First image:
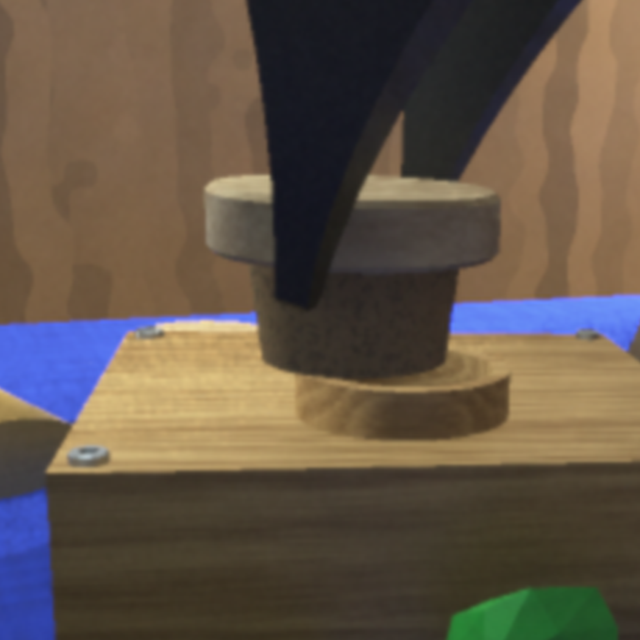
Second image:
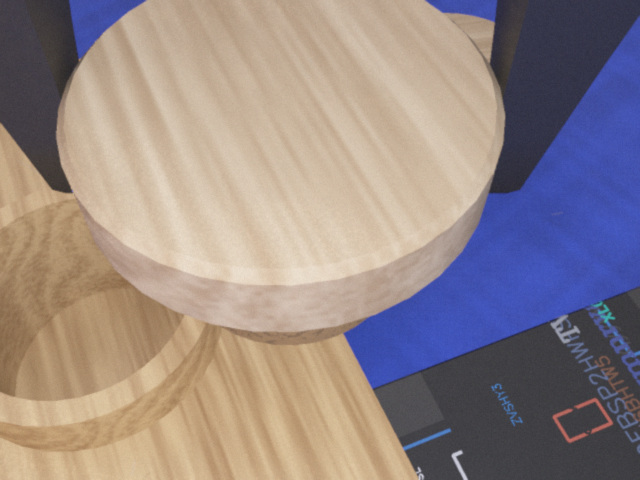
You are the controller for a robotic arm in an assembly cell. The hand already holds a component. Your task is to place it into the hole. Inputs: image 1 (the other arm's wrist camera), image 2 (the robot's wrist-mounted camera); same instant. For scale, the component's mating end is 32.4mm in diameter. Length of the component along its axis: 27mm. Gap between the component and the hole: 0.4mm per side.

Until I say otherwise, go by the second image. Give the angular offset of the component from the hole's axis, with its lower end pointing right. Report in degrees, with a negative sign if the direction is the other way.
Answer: 0
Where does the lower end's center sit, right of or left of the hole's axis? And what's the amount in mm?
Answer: right, 29.5 mm
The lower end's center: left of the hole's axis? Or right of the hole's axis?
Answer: right
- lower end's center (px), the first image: (354, 357)
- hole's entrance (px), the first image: (404, 365)
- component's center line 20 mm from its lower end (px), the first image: (355, 233)
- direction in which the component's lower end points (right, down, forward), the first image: [-0.05, 0.97, 0.25]
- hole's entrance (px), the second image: (72, 289)
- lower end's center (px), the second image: (290, 246)
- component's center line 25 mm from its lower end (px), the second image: (282, 107)
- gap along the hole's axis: 8.1 mm
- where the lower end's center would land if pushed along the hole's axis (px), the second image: (292, 279)
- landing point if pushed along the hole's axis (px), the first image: (354, 405)
